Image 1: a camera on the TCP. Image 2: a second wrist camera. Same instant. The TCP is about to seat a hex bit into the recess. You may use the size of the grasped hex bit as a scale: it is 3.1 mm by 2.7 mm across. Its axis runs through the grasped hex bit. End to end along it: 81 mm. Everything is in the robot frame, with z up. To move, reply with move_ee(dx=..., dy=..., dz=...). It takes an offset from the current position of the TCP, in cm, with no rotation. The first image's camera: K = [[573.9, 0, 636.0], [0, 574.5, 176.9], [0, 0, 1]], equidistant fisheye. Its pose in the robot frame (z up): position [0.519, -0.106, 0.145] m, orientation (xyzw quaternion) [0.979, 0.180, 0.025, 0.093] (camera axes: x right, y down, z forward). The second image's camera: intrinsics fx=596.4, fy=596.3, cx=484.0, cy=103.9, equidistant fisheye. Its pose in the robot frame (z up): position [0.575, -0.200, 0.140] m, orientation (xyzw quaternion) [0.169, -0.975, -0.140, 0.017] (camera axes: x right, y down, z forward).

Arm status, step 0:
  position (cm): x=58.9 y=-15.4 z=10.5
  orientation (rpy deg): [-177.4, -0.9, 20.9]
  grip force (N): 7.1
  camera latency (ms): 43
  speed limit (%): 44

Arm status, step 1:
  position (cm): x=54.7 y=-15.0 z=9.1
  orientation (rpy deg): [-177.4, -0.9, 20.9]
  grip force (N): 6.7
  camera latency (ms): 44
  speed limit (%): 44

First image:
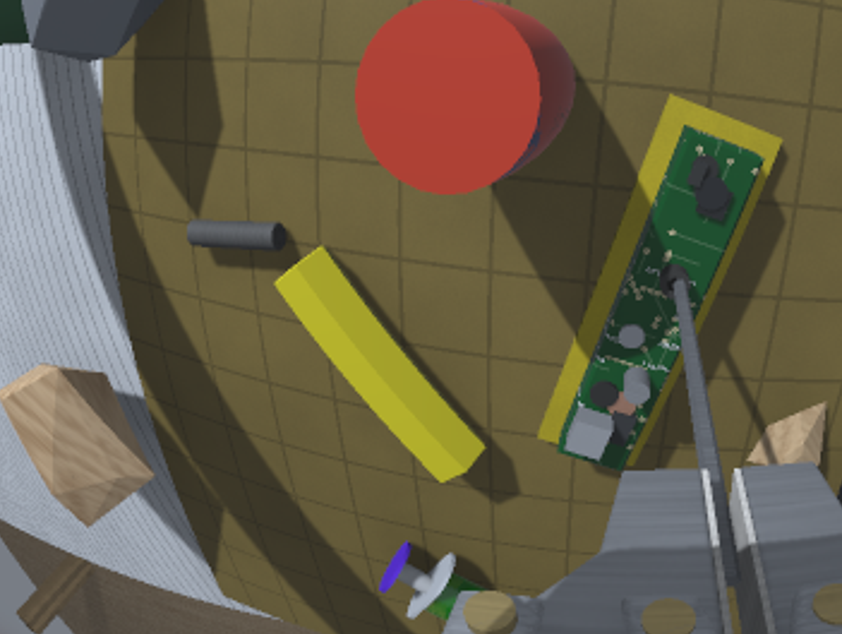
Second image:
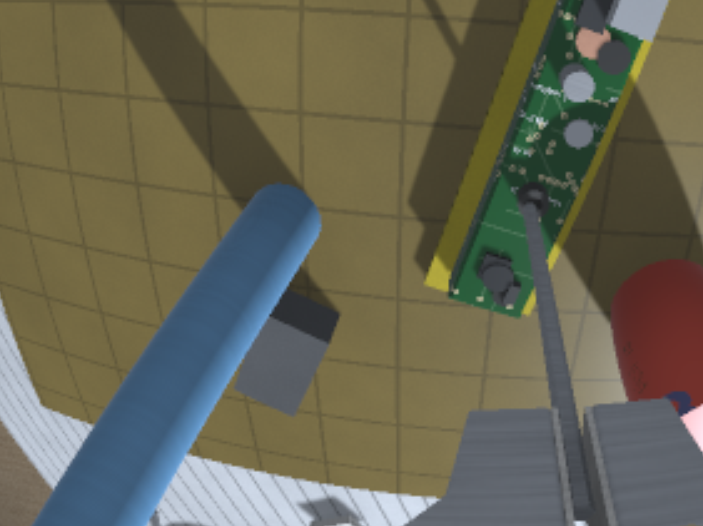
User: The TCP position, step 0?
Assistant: x=58.9 y=-15.4 z=10.5
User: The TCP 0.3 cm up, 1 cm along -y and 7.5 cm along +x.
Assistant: move_ee(dx=7.5, dy=-1.0, dz=0.3)
